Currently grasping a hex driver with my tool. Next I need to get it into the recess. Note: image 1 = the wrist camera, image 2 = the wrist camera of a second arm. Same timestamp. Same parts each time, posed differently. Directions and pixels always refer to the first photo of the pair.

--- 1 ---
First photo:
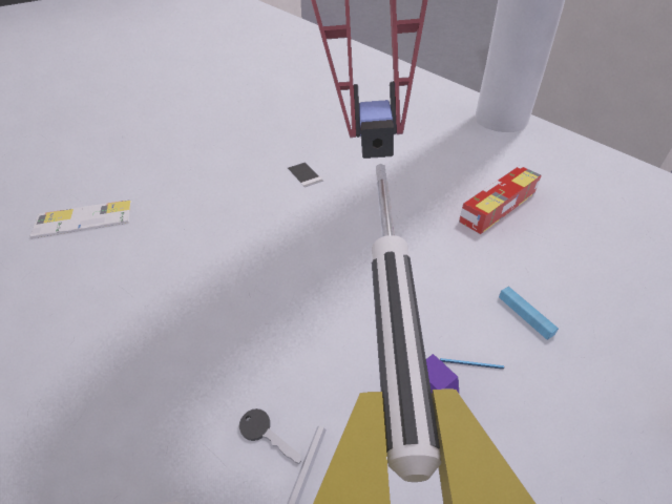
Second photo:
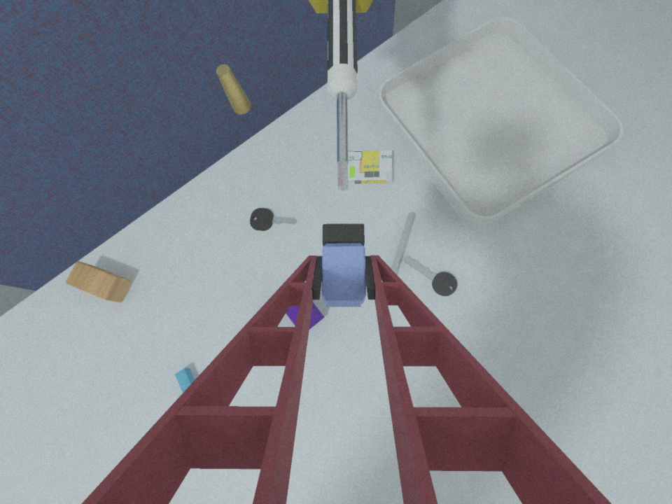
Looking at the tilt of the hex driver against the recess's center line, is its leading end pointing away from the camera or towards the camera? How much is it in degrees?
0°
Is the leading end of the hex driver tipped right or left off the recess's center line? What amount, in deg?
0°
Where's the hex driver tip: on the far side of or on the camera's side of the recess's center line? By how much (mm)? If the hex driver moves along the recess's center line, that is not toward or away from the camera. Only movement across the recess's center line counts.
0.0 mm
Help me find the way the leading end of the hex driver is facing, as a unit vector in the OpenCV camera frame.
[0.00, -0.73, 0.68]

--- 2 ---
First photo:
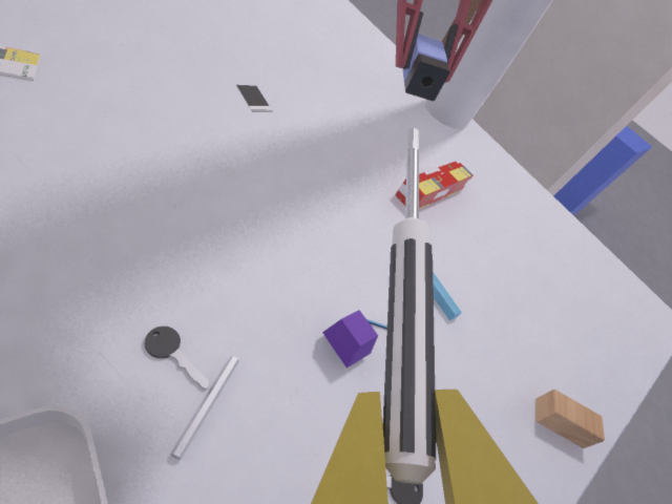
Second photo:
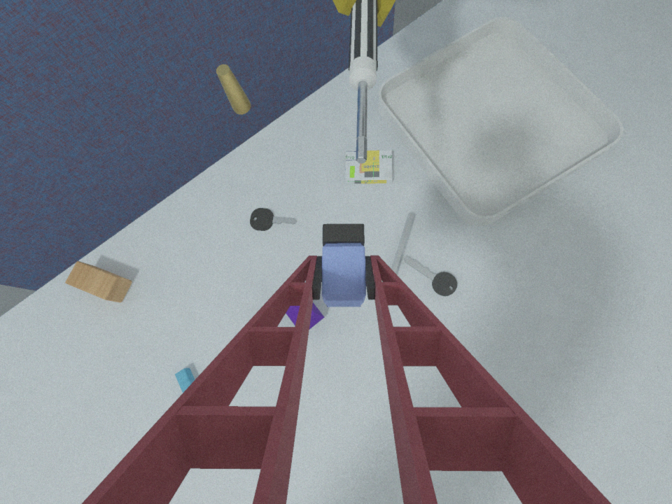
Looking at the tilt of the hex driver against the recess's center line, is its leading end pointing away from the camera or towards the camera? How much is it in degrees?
4° towards
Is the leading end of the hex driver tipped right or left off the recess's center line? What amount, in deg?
6° right
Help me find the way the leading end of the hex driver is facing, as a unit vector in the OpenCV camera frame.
[0.10, -0.84, 0.53]

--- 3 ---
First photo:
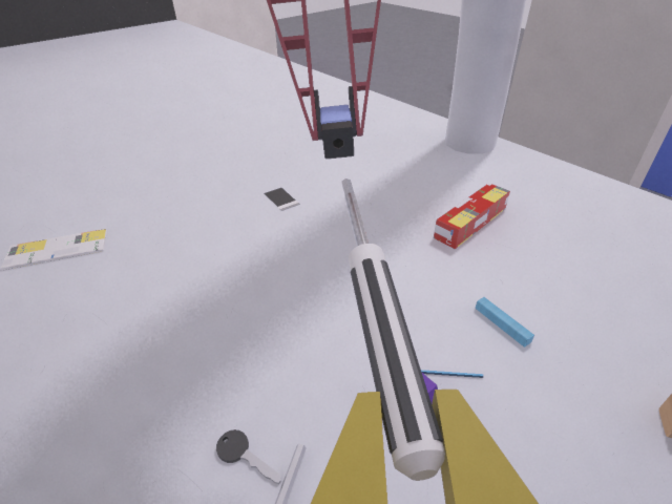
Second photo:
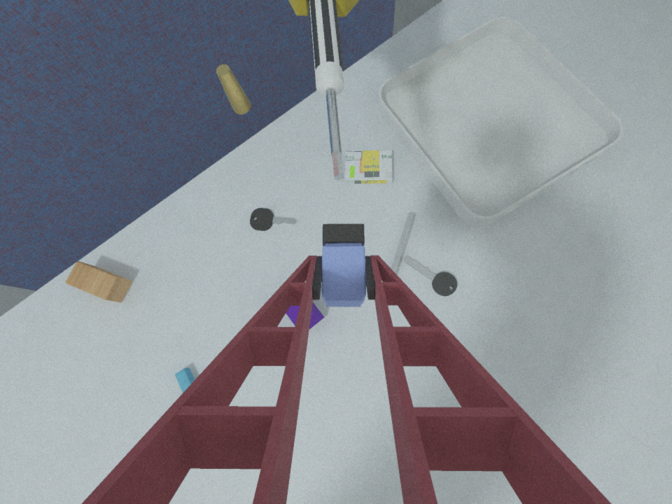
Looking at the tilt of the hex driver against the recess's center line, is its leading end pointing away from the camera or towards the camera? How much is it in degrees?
1° towards
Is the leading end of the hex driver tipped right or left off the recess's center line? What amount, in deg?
5° left
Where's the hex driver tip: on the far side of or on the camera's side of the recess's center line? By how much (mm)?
4.5 mm to the far side
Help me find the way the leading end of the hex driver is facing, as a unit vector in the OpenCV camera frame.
[-0.13, -0.68, 0.72]
